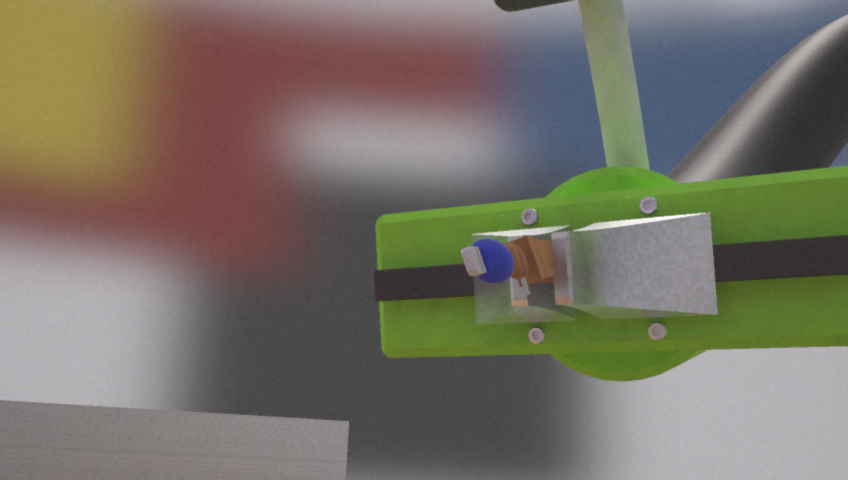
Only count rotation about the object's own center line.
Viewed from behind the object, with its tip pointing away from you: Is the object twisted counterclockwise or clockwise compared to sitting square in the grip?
Clockwise
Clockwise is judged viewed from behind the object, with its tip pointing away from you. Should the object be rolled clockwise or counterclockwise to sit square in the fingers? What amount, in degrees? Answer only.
Counterclockwise, 16°
